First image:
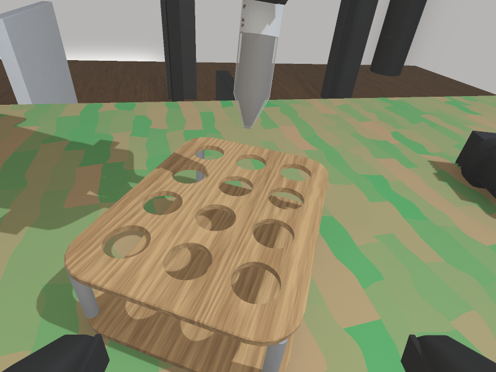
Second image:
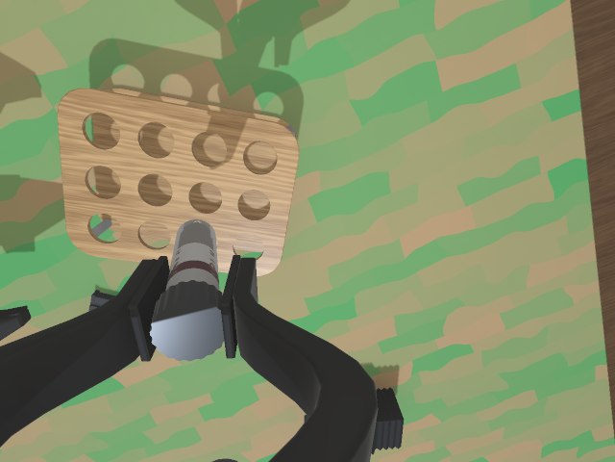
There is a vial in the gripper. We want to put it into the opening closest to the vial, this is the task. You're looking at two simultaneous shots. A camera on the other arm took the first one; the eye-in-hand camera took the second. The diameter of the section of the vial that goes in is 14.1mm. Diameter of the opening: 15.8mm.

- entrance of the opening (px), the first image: (235, 185)
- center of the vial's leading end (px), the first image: (247, 127)
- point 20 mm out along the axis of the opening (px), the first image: (238, 146)
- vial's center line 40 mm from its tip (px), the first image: (261, 14)
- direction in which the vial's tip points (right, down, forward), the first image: [-0.12, 0.91, 0.40]
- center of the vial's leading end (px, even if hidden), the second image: (197, 224)
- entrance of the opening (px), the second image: (205, 198)
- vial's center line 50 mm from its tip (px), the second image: (193, 290)
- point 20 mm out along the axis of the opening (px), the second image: (195, 211)
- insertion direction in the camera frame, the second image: [-0.06, -0.38, 0.92]
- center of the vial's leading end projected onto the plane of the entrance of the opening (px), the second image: (210, 204)
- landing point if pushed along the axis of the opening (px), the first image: (243, 184)

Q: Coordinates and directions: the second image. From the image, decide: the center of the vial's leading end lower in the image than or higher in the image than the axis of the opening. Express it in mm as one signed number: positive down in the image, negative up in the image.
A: 3.0

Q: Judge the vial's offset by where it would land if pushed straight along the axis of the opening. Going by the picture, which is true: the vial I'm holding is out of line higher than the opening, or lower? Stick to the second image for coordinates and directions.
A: lower

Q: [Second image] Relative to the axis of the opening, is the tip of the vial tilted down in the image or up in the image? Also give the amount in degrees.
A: up, 1°
